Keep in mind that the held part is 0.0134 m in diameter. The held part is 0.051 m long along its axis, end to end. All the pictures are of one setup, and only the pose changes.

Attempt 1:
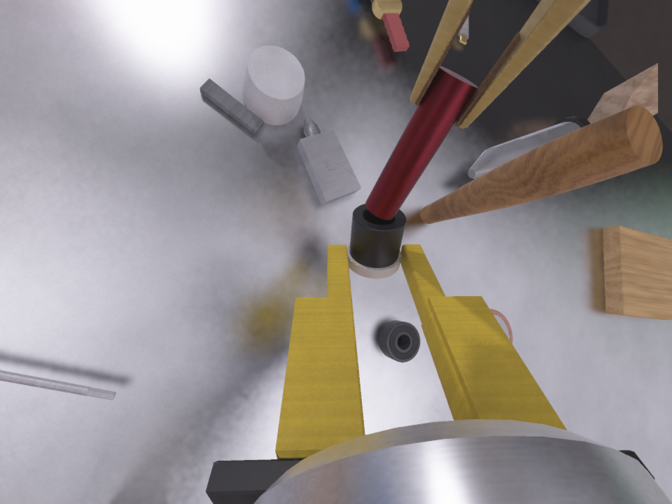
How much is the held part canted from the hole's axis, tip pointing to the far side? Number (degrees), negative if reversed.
1
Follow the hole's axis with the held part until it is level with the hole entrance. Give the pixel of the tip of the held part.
(378,220)
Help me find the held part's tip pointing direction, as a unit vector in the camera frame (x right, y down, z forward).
[-0.36, 0.67, 0.65]

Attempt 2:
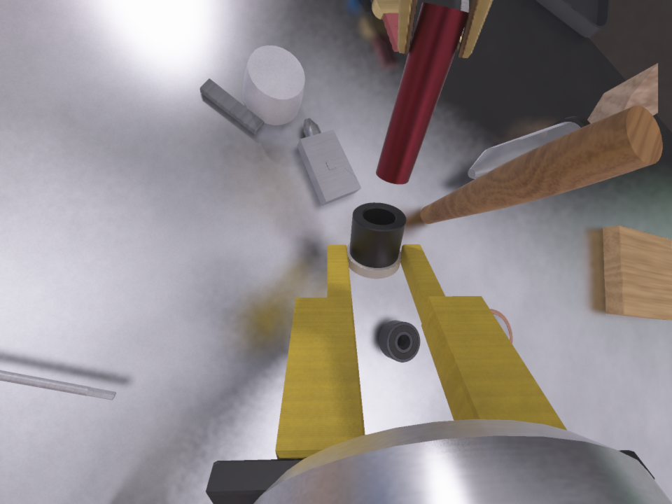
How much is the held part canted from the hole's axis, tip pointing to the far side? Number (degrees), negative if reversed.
1
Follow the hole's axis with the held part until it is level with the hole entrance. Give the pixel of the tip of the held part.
(385,216)
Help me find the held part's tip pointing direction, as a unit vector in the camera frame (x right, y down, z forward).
[-0.17, 0.74, 0.65]

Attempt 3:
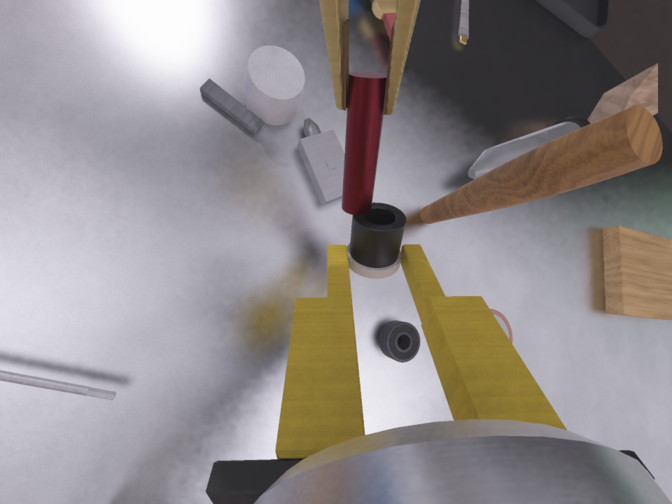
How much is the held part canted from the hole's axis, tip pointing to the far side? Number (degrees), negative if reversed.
0
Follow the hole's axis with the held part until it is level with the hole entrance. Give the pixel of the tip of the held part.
(356,207)
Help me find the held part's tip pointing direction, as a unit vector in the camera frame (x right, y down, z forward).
[-0.04, 0.77, 0.63]

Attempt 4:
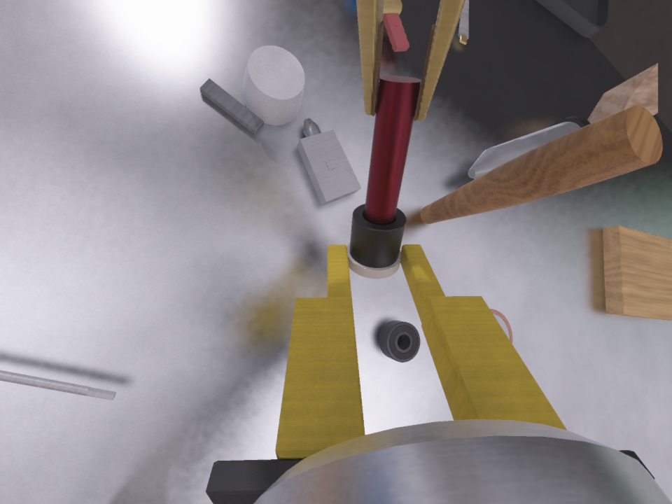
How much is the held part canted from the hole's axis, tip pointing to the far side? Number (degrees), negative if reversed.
0
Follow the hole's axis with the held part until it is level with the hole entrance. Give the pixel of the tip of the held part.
(379,215)
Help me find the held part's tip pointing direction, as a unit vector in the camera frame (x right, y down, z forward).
[-0.04, 0.77, 0.63]

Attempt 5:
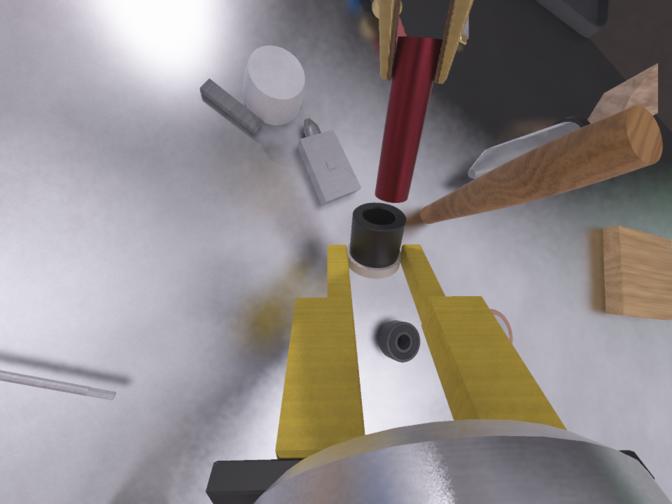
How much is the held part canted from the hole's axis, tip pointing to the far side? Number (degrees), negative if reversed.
-3
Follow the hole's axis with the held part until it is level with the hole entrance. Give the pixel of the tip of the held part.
(387,218)
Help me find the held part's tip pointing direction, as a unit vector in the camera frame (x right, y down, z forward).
[-0.06, 0.81, 0.59]

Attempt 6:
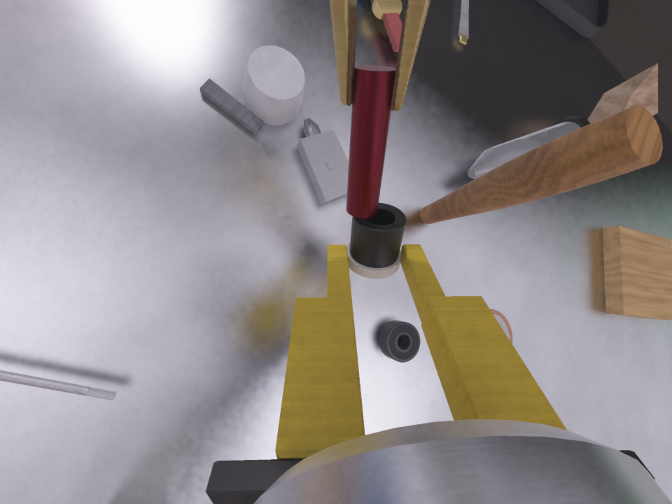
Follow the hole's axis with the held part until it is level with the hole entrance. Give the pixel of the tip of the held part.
(361,215)
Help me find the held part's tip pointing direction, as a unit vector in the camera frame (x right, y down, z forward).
[-0.03, 0.77, 0.63]

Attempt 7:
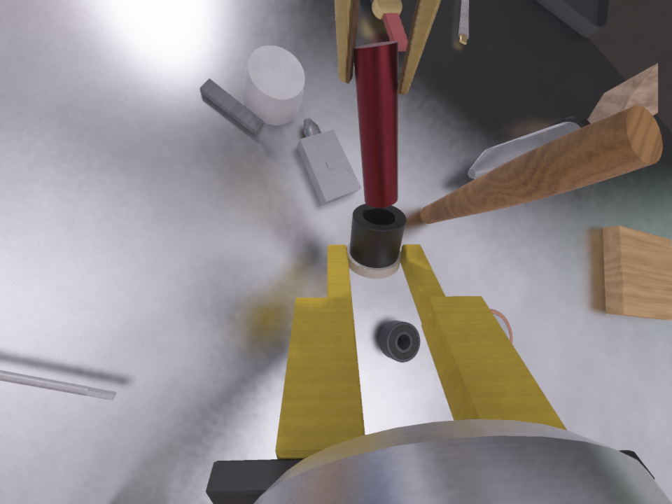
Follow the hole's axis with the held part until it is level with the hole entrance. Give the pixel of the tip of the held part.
(378,219)
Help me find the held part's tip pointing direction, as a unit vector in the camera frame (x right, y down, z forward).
[0.12, 0.78, 0.62]

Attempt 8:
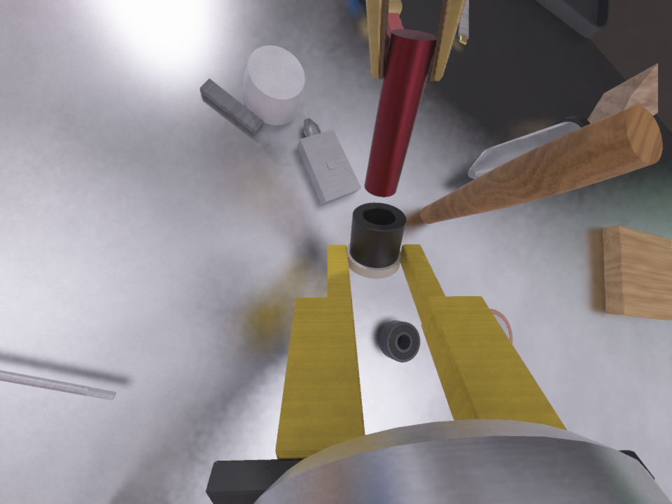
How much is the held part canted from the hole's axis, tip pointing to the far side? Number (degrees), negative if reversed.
7
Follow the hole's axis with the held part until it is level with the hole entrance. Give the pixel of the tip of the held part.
(376,213)
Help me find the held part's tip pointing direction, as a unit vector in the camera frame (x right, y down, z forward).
[-0.08, 0.68, 0.73]
